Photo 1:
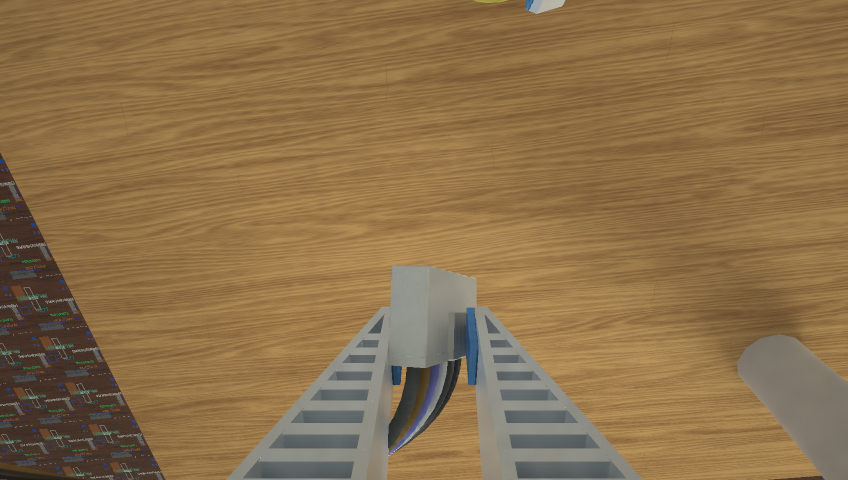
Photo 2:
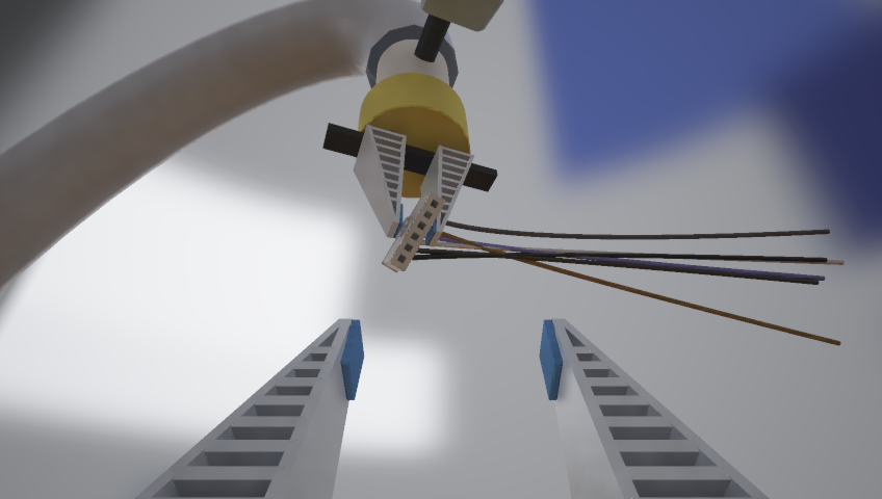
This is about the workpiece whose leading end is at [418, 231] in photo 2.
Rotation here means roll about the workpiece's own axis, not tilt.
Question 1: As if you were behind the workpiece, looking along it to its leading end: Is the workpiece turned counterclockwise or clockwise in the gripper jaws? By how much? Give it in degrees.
counterclockwise, 20°
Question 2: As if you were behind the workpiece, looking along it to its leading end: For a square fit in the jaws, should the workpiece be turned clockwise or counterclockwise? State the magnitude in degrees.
clockwise, 20°
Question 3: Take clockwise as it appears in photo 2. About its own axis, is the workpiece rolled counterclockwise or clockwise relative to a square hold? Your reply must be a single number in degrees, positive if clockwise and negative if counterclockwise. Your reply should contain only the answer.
20
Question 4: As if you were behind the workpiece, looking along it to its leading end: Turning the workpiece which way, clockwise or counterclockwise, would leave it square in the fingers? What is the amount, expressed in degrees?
clockwise, 20°
